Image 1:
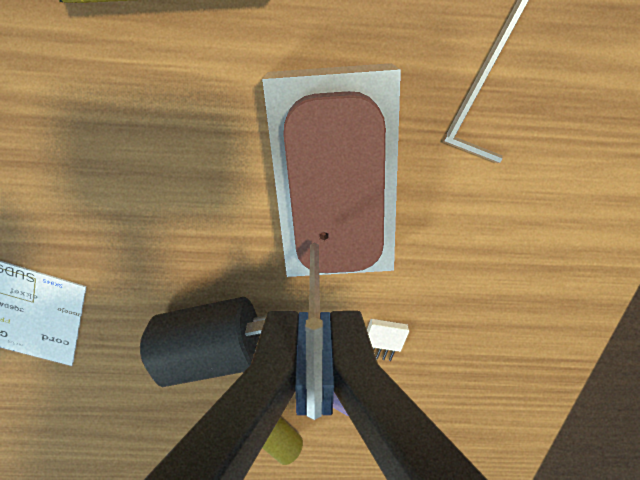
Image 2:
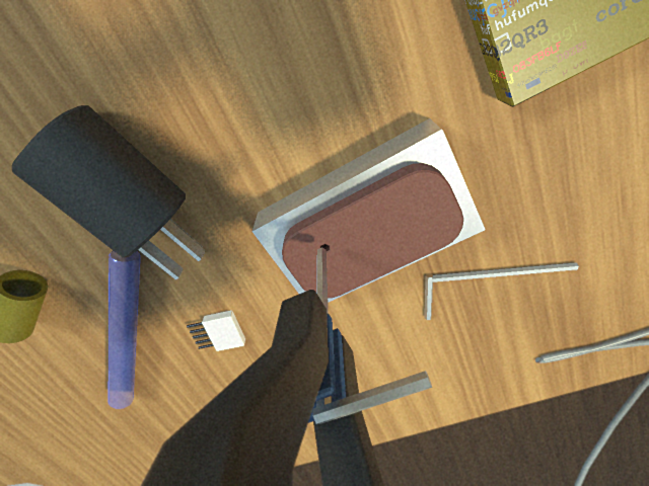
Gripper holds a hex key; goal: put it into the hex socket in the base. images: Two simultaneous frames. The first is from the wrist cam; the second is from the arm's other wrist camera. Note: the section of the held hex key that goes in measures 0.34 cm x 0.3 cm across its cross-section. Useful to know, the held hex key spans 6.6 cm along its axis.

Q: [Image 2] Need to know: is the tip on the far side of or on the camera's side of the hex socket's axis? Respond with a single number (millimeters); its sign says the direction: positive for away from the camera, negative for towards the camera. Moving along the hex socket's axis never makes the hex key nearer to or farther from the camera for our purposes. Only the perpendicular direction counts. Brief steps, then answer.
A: Image 2: tip at [321, 251], hex socket at [325, 248]
Image 1: tip at [314, 246], hex socket at [324, 236]
Let g be the gap along the axis, d the offset away from image 2's camera, and s the offset to the right in image 2
s ≈ -1.2 mm
In image 2 it looks 1.0 mm out along the axis: 0.51 g + 0.86 d + 0.01 s = 1.0
In image 1 it looks -3.4 mm across the axis (right is positive): 0.89 d + 0.47 s = -3.4
Solving: g = 7.4 mm, d = -3.2 mm
Answer: -3.2

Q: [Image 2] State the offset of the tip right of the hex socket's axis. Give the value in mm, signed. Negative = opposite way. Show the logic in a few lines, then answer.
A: Tip at [321, 251], hex socket at [325, 248]
Gap along the axis ≈ 7.3 mm
Pushed straight in, it lands at [321, 240]
Its miss has a component of 3.4 px left
Scale that way ≈ 2.8 px/mm
Offset = 3.4 / 2.8 = 1.2 mm
Answer: -1.2

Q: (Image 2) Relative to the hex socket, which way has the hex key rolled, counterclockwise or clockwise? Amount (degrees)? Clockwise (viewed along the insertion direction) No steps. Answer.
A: clockwise, 4°
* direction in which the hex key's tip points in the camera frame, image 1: [-0.01, -0.49, 0.87]
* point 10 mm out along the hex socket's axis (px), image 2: [325, 263]
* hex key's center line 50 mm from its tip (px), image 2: [323, 362]
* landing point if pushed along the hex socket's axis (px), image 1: [314, 235]
